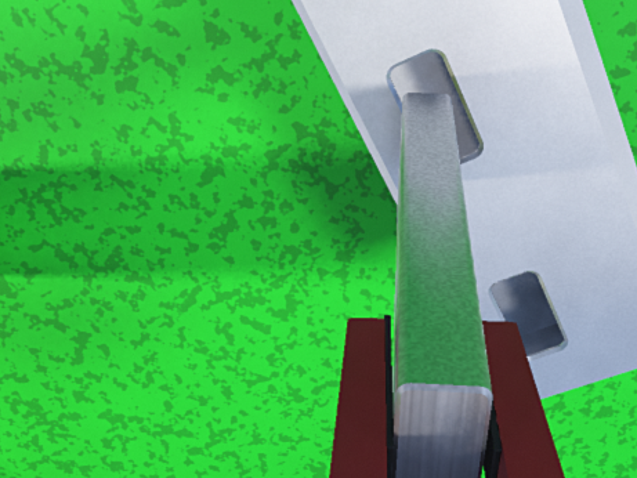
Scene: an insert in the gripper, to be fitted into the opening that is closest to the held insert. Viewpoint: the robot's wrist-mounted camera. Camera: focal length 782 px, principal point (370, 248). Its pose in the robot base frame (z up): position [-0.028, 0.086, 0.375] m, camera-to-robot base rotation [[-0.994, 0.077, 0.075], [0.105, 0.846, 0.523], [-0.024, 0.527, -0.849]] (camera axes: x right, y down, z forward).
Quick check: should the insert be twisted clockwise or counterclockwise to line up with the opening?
counterclockwise

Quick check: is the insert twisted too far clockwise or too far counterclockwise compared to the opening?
clockwise

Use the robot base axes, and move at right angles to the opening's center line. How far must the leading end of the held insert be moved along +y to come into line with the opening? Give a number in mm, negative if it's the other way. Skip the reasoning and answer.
-5.2

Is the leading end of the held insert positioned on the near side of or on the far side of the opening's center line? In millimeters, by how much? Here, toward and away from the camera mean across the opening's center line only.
far side, 5.0 mm

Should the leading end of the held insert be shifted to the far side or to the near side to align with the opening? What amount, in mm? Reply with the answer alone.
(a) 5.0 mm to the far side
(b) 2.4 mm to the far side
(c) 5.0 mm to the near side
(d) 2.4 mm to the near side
c

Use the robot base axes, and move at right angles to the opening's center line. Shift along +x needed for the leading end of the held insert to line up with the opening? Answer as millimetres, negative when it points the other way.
-3.7

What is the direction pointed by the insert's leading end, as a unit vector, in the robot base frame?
[-0.02, 0.03, -1.00]

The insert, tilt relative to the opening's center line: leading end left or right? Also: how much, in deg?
right, 1 deg

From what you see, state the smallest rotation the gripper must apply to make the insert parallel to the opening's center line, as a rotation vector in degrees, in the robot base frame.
[-2, -1, 0]

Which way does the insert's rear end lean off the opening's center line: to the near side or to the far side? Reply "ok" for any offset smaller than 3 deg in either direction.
ok

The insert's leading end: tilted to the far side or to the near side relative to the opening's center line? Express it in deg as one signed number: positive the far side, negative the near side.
+2

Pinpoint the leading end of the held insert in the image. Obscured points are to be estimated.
(423, 146)

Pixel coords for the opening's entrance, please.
(436, 113)

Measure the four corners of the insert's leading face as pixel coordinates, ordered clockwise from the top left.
(405, 93), (449, 95), (441, 195), (400, 193)

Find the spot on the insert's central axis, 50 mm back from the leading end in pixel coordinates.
(428, 248)

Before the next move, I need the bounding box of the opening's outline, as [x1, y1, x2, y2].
[386, 49, 483, 171]

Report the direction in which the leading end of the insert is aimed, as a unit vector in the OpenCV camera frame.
[0.04, -0.50, 0.86]

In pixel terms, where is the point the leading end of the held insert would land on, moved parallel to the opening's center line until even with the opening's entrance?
(422, 133)

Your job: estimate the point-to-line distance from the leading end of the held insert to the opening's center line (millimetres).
6.3 mm
